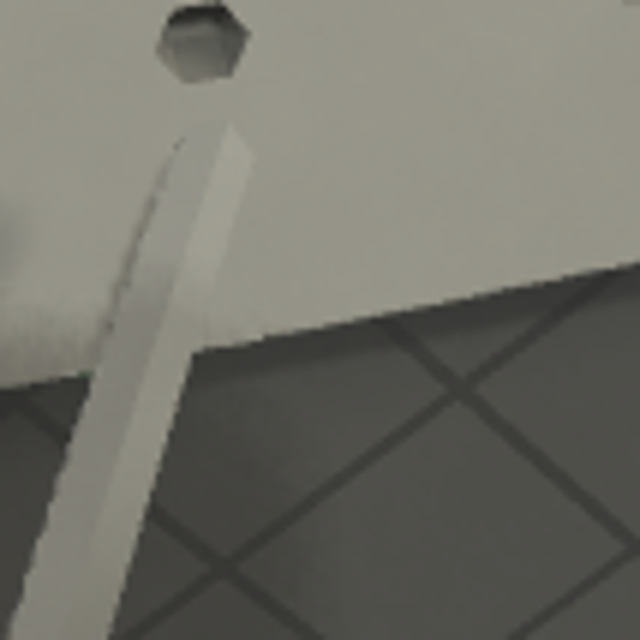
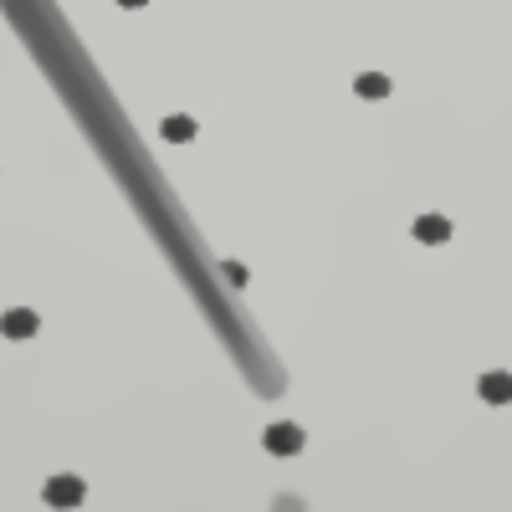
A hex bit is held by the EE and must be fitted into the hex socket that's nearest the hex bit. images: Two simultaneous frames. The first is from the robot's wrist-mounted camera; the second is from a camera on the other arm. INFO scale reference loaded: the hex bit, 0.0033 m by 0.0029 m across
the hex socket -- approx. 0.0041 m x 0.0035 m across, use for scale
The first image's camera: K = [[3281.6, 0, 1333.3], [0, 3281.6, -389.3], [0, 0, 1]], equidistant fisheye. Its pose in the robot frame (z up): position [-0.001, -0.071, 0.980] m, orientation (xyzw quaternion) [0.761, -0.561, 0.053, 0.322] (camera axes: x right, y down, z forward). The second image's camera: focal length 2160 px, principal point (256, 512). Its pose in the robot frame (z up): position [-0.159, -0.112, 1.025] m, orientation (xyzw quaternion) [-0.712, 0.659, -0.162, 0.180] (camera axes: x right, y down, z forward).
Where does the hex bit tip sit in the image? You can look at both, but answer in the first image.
(213, 153)

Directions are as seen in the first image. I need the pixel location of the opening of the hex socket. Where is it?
(202, 43)

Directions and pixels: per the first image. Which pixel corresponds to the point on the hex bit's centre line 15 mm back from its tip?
(144, 359)

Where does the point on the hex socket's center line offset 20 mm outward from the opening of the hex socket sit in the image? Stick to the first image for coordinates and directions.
(289, 302)

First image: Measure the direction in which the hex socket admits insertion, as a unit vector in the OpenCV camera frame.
[-0.45, -0.35, 0.83]

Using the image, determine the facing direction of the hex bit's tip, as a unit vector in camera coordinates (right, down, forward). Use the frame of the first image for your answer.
[-0.14, -0.33, 0.93]

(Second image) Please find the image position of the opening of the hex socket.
(283, 439)

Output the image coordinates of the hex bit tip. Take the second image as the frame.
(272, 386)

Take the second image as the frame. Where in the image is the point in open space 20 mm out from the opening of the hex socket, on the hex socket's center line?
(278, 288)

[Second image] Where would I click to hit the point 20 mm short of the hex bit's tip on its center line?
(179, 241)

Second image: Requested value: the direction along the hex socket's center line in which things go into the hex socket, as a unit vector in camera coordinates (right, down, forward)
[0.03, 0.55, 0.84]

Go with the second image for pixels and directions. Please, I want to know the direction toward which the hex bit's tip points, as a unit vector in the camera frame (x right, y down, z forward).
[0.35, 0.49, 0.80]

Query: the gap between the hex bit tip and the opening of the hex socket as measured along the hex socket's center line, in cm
0.82

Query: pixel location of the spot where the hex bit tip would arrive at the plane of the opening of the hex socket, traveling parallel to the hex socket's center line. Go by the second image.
(274, 445)

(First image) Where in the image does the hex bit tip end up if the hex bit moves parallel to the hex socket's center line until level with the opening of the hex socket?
(182, 55)

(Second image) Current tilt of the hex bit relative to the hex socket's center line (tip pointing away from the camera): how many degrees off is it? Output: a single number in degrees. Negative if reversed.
1.5

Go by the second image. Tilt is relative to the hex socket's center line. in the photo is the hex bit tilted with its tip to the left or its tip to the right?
right

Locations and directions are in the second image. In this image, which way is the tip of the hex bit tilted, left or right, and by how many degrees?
Right, 18.6 degrees
